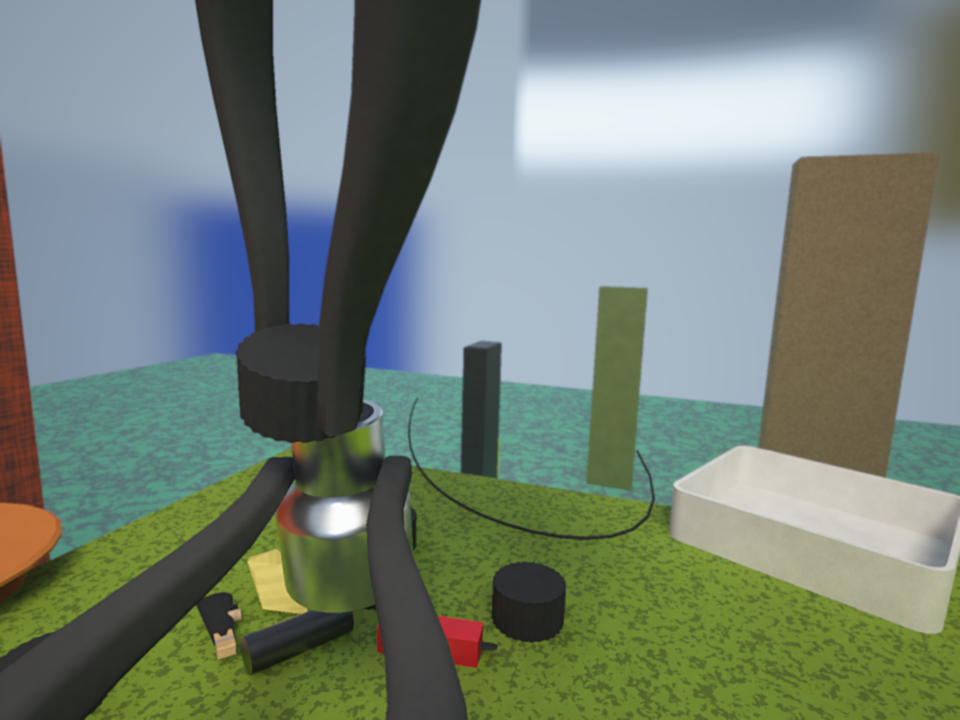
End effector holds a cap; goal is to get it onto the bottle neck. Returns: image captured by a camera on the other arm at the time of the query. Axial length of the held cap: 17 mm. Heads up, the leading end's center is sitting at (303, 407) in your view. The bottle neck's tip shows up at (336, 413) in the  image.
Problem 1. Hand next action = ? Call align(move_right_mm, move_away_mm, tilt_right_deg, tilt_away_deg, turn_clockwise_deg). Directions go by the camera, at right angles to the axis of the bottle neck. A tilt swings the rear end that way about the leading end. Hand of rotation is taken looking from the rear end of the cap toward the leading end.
align(8.2, 3.2, -6, 14, 0)
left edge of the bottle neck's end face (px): (289, 419)
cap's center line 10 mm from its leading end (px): (303, 374)
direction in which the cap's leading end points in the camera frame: [-0.16, 0.87, 0.46]
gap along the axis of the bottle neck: 4.1 mm
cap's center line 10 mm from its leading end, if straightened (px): (299, 371)
